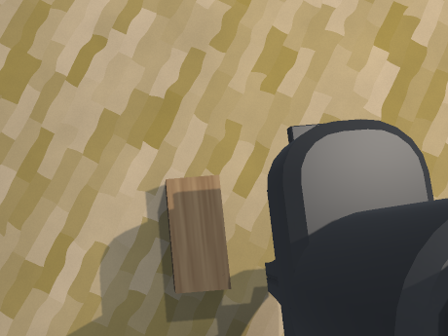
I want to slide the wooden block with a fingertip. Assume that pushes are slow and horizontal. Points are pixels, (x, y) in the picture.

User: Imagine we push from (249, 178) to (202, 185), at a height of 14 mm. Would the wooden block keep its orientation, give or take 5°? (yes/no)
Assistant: no
